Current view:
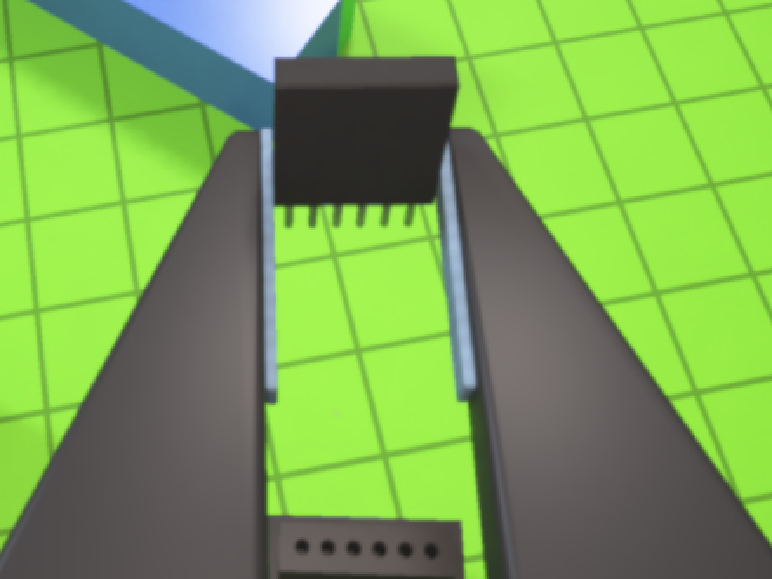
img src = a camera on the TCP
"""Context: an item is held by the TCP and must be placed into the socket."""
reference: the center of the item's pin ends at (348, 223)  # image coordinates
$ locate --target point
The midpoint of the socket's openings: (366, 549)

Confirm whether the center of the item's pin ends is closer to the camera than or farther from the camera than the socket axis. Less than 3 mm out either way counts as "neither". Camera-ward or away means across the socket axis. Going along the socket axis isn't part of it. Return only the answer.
Farther

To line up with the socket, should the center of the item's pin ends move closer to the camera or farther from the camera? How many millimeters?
29.8 mm closer

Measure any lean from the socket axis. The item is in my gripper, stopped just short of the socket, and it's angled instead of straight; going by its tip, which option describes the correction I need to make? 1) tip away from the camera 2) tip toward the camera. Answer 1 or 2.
1

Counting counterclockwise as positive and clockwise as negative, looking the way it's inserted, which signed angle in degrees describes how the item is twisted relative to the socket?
2°

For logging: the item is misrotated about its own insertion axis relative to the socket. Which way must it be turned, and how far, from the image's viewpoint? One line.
clockwise 2 degrees

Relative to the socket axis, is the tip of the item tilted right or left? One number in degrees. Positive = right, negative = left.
2

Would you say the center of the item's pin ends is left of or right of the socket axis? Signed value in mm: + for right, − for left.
-9.3

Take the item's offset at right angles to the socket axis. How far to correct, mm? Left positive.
-9.3 mm

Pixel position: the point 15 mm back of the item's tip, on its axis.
(357, 140)

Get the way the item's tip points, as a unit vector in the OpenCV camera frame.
[0.01, 0.62, 0.78]

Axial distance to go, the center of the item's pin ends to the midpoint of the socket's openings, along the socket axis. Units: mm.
Can't tell exactly from nearly end-on: probably 0 to 11 mm. A side view would settle it.

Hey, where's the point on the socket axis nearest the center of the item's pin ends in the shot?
(373, 533)

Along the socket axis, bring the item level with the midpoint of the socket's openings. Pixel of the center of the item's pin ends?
(343, 255)
